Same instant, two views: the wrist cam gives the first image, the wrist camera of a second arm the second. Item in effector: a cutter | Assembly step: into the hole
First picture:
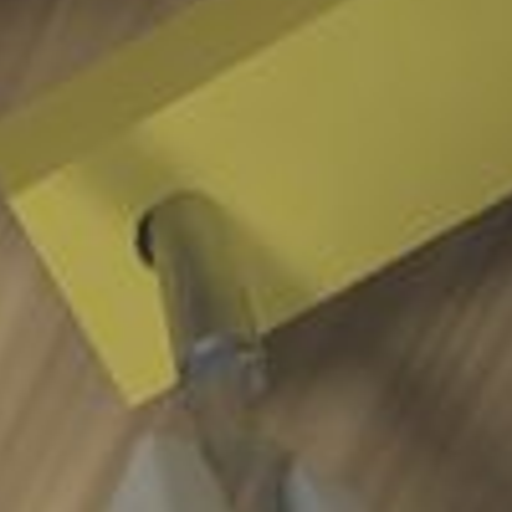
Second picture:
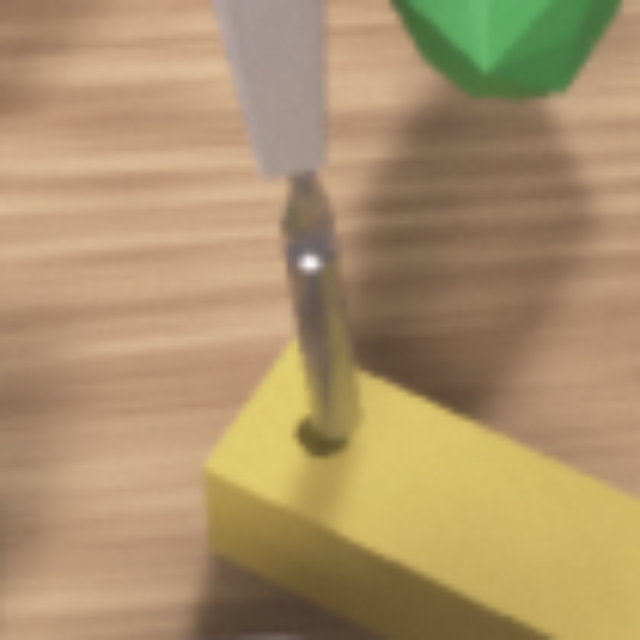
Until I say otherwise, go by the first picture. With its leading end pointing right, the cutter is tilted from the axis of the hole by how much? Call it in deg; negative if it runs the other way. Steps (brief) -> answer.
Leading end at (186, 223)
30 mm back along its center line: (222, 373)
If it were straight, that would be at (284, 359)
The difference has a component of 59.4 px left
At about 14.36 px/mm, that's 59.4 / 14.36 = 4.1 mm
Its back end leans asin(4.1 / 30) = 8° that way, so its leading end points right
Final answer: +8
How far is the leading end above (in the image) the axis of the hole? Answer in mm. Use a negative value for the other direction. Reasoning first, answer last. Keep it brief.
Leading end at (186, 223), hole at (175, 239)
Gap along the axis ≈ 1.5 mm
Pushed straight in, it lands at (182, 217)
Its miss has a component of 21.1 px toward the top of the picture
Scale that way ≈ 11.69 px/mm
Offset = 21.1 / 11.69 = 1.8 mm
Final answer: +1.8
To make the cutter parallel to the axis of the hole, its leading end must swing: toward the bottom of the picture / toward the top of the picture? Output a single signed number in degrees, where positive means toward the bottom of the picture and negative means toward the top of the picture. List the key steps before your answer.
Leading end at (186, 223)
30 mm back along its center line: (222, 373)
If it were straight, that would be at (284, 359)
The difference has a component of 14.8 px toward the bottom of the picture
At about 13.54 px/mm, that's 14.8 / 13.54 = 1.1 mm
Its back end leans asin(1.1 / 30) = 2° that way, so its leading end points toward the top of the picture
Final answer: +2
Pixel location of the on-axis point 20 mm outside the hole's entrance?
(235, 325)
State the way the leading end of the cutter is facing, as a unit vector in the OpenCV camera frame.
[0.10, -0.42, 0.90]
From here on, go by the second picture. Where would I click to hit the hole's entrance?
(322, 432)
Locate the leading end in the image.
(337, 422)
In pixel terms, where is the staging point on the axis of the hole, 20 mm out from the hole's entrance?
(322, 336)
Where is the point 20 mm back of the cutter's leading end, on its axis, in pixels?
(320, 311)
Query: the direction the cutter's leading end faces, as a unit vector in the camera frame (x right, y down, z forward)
[0.08, 0.64, 0.76]
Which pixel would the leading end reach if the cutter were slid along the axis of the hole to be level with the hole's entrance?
(337, 429)
